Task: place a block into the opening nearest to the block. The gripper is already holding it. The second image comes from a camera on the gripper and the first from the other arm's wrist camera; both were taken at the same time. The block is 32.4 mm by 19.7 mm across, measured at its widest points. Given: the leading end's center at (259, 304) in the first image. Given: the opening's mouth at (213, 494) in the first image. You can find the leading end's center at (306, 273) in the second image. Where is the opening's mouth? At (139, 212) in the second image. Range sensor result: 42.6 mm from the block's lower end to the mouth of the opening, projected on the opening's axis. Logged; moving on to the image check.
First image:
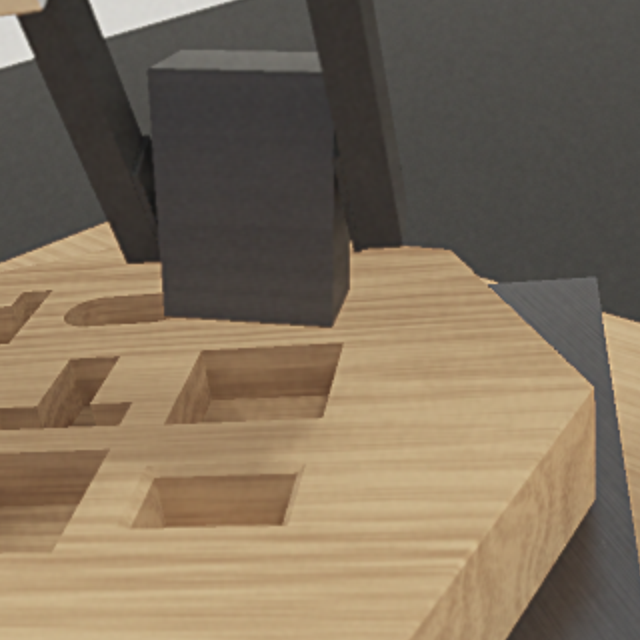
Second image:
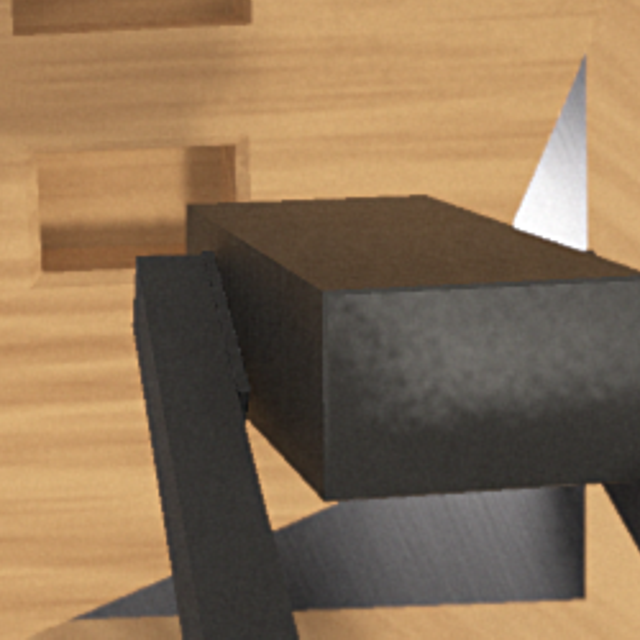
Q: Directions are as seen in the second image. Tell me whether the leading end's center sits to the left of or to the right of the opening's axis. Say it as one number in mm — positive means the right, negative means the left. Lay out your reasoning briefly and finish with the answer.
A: Leading end at (306, 273), opening at (139, 212)
Gap along the axis ≈ 42.6 mm
Pushed straight in, it lands at (239, 194)
Its miss has a component of 100.1 px to the right
Scale that way ≈ 6.02 px/mm
Offset = 100.1 / 6.02 = 16.6 mm
Answer: 16.6
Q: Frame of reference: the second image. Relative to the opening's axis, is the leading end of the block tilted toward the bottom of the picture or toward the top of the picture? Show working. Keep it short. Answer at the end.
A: Leading end at (306, 273)
30 mm back along its center line: (414, 340)
If it were straight, that would be at (380, 361)
The difference has a component of 20.0 px toward the top of the picture
At about 9.14 px/mm, that's 20.0 / 9.14 = 2.2 mm
Its tail end leans asin(2.2 / 30) = 4° that way, so its leading end points toward the bottom of the picture
Answer: down
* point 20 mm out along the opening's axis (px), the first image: (195, 413)
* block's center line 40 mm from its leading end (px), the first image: (253, 92)
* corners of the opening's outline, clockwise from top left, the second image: (36, 156), (237, 146), (240, 267), (42, 276)
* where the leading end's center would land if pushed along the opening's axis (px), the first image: (290, 486)
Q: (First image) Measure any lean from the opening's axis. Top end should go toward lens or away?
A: toward
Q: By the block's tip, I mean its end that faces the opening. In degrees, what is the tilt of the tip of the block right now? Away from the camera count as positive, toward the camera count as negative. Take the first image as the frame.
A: -2°
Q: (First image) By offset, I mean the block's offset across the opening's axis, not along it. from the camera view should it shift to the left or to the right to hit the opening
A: to the left
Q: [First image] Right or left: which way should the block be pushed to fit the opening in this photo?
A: It should be pushed to the left.
